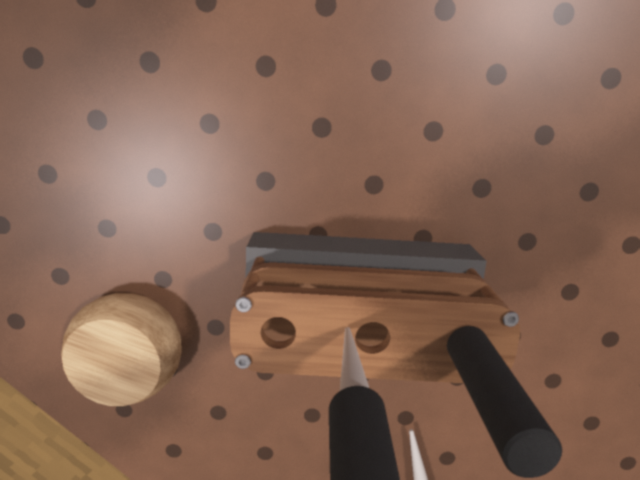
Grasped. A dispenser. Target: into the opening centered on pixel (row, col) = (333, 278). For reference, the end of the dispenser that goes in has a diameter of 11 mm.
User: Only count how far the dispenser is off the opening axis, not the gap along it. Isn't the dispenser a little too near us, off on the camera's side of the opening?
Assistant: Yes
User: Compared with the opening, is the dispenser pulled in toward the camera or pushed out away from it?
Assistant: Pulled in
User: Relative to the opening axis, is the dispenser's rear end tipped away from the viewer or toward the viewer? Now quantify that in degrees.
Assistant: 0.7° toward
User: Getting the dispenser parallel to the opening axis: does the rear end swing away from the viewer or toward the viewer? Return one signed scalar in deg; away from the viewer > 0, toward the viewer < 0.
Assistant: 0.7
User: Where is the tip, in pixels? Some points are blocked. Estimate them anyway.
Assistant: (347, 329)
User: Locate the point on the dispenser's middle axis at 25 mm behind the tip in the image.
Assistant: (351, 361)
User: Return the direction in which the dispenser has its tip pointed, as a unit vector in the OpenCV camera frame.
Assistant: [0.00, -0.27, 0.96]
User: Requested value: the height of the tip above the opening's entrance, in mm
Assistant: 2
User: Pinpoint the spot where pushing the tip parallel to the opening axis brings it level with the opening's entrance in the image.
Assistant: (347, 326)
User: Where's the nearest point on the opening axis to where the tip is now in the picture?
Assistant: (277, 335)
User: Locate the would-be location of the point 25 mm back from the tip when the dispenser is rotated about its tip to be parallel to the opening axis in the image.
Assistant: (351, 362)
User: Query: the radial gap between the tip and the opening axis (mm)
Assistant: 28
